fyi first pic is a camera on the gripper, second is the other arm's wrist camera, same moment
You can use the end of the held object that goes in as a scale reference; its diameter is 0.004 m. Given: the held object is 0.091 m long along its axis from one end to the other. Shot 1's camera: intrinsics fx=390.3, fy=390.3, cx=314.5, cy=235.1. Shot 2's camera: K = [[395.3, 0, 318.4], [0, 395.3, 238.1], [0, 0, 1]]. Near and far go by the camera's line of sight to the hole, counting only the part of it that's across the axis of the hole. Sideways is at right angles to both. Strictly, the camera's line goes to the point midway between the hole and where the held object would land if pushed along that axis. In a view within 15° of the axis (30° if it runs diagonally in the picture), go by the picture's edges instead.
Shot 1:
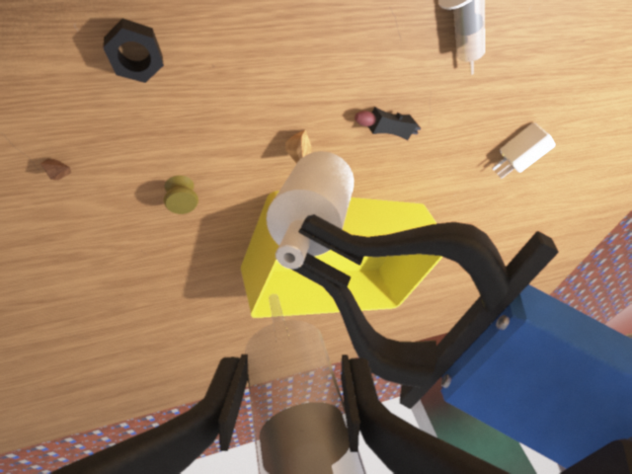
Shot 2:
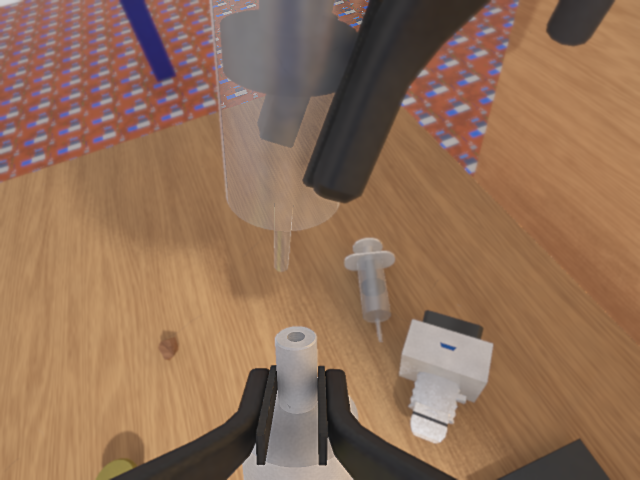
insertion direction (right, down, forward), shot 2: [0.01, 0.95, 0.32]
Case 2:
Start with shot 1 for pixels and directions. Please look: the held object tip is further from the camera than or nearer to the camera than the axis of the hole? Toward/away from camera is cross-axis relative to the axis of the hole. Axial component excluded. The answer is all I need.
further
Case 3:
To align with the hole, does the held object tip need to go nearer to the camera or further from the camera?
nearer
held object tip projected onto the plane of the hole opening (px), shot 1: (287, 263)
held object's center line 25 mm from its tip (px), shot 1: (286, 359)
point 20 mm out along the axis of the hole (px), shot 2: (293, 262)
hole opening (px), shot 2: (295, 336)
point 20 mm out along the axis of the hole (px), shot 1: (274, 292)
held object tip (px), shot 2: (281, 266)
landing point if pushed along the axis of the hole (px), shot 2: (284, 337)
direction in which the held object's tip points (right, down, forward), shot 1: [-0.23, -0.56, 0.80]
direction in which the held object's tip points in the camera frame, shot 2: [-0.09, 0.73, 0.68]
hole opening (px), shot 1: (289, 257)
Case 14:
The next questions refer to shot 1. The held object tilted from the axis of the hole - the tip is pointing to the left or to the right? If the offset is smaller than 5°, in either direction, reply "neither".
left
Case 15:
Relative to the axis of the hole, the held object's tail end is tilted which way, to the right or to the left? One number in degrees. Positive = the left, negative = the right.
-24
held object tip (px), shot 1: (273, 297)
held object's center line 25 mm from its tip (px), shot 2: (284, 177)
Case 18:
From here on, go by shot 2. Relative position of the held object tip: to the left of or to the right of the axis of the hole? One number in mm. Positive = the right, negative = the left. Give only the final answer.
-2.8
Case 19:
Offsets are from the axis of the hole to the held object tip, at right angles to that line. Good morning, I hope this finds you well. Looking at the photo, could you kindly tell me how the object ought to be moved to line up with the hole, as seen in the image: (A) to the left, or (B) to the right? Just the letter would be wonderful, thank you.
B
